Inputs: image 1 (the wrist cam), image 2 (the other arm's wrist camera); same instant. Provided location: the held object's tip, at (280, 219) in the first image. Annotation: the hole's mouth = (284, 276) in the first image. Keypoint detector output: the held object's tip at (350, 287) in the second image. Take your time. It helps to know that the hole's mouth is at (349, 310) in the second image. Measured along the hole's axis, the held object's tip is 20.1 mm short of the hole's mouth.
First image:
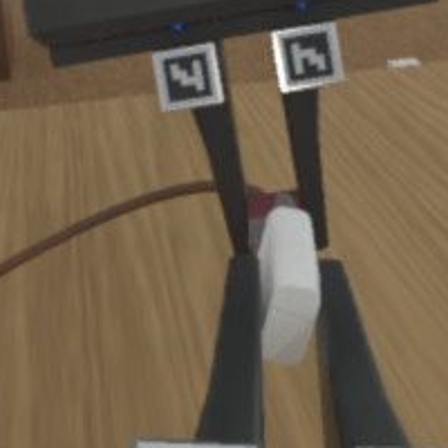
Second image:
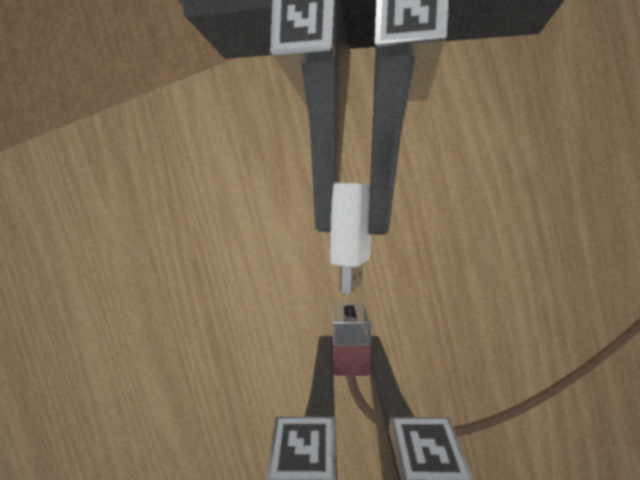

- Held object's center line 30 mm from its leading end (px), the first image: (287, 312)
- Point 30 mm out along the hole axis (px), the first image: (293, 361)
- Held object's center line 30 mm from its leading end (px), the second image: (353, 196)
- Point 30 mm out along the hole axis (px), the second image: (350, 243)
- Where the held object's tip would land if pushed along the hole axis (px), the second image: (349, 345)
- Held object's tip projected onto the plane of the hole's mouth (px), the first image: (275, 175)
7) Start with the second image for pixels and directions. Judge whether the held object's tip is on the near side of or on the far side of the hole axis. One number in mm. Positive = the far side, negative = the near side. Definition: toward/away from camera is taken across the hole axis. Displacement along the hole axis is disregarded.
-30.8
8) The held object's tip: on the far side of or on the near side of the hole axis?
Near side
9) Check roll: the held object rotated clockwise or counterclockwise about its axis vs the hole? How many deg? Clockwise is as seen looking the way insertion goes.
Clockwise, 22 deg
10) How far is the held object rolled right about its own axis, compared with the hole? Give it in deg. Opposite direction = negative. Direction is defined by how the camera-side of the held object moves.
-22
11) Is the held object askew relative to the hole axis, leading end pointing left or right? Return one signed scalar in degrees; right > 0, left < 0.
-1
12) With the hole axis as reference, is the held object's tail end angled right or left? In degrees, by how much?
Right, 1 deg
